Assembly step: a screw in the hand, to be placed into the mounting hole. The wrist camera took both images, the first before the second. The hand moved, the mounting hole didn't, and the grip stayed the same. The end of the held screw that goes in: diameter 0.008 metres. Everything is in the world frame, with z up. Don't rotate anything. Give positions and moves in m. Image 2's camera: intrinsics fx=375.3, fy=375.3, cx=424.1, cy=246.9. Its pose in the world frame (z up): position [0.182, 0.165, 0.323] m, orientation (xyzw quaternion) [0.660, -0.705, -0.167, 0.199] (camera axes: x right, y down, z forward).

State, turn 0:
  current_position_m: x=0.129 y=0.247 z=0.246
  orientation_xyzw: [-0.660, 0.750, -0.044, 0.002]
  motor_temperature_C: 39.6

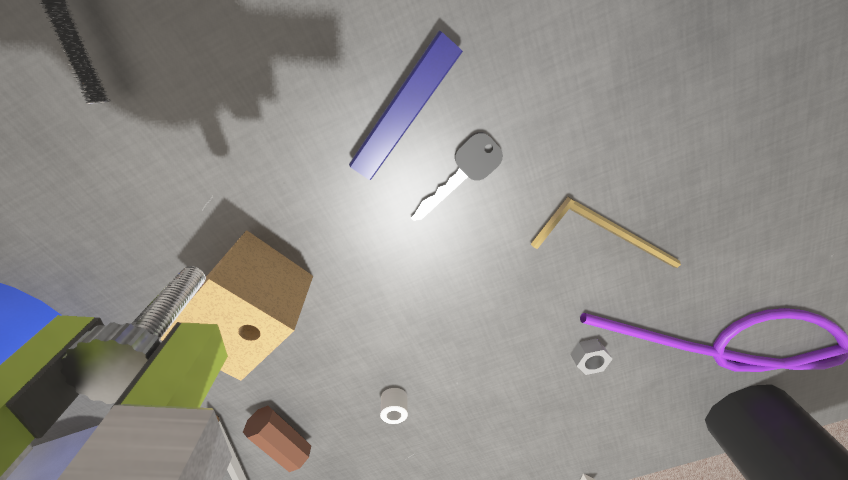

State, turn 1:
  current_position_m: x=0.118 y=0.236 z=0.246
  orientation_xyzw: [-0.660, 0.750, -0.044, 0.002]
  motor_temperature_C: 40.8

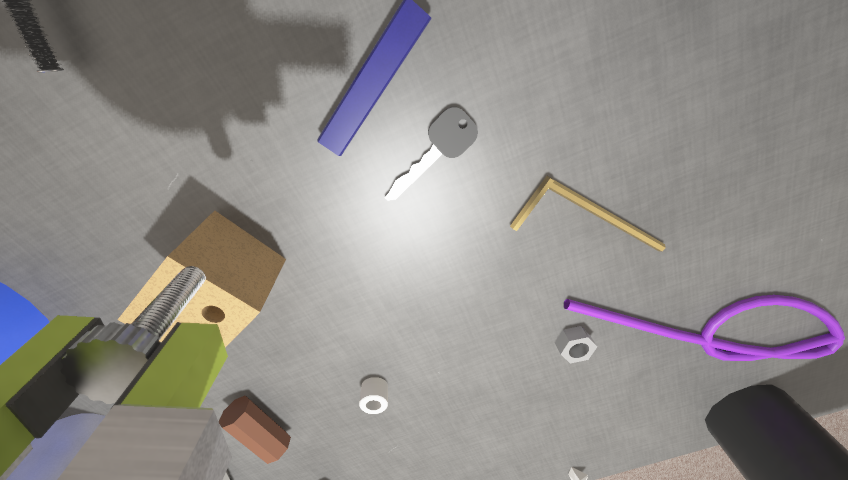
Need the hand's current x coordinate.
0.118 m

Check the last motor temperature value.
40.8 C

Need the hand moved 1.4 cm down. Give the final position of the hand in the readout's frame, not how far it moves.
x=0.118 y=0.236 z=0.232

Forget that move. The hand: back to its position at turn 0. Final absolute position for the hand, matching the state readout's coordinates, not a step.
x=0.129 y=0.247 z=0.246
